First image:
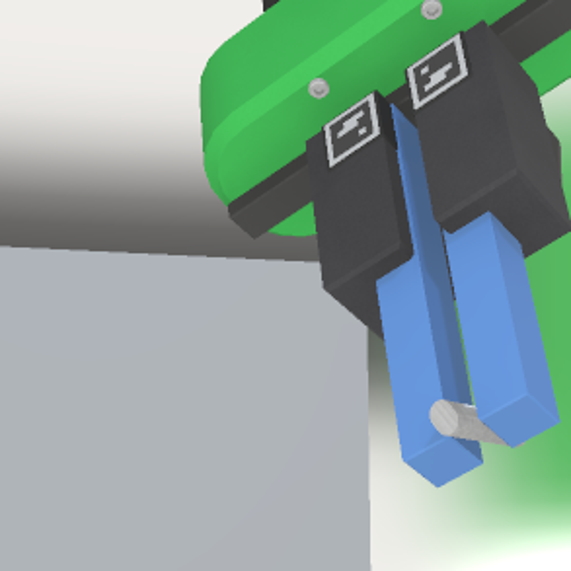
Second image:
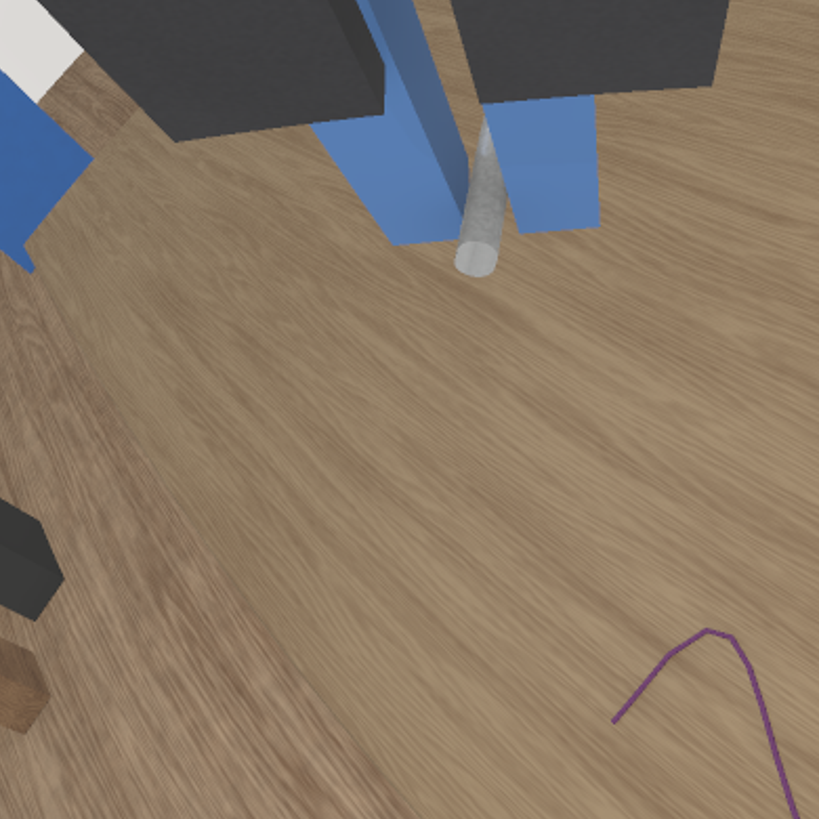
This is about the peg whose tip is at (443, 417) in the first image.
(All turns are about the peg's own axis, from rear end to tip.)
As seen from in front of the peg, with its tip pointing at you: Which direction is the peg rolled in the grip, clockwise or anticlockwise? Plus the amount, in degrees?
anticlockwise, 18 deg
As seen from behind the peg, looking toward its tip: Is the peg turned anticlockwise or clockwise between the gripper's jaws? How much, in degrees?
clockwise, 18 deg
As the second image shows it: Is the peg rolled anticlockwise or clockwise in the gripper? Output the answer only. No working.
clockwise
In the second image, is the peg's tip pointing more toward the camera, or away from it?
away
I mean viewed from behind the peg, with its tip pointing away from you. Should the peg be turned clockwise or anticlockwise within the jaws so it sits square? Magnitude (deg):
anticlockwise, 18 deg
